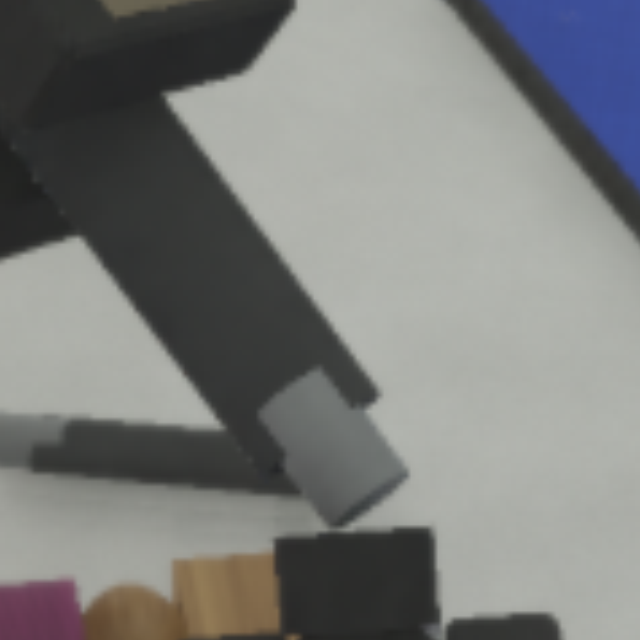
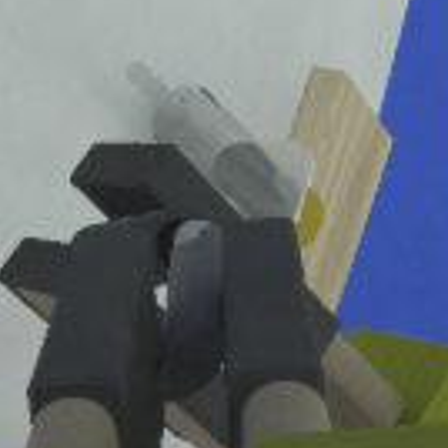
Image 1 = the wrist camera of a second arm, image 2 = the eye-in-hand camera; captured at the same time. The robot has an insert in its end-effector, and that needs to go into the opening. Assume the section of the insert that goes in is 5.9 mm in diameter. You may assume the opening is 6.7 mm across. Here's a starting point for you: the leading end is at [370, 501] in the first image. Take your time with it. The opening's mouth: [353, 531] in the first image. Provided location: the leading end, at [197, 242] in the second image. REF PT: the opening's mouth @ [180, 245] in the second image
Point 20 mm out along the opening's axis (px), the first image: [326, 191]
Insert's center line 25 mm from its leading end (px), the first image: [121, 165]
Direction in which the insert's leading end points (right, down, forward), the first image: [0.60, 0.80, -0.05]
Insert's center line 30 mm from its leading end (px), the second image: [193, 328]
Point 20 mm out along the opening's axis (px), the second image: [257, 234]
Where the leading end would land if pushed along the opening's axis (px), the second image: [192, 243]
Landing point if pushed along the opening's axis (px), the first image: [372, 530]
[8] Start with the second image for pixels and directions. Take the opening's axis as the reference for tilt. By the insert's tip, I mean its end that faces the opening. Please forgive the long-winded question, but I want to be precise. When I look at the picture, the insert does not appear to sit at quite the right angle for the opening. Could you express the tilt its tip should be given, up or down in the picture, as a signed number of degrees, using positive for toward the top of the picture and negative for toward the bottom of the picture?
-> -16.5°
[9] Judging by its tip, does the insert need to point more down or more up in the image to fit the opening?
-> down
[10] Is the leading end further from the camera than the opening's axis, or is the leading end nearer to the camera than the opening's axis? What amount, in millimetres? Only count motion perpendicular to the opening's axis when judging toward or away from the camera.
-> Further, 1.6 mm
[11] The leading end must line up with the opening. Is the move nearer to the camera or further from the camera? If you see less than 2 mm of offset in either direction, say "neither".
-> neither
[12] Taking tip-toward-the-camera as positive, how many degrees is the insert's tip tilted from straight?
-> -29.1 degrees
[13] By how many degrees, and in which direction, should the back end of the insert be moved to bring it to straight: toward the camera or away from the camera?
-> 29.1°, away from the camera
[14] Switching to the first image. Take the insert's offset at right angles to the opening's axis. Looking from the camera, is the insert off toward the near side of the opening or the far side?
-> Near side
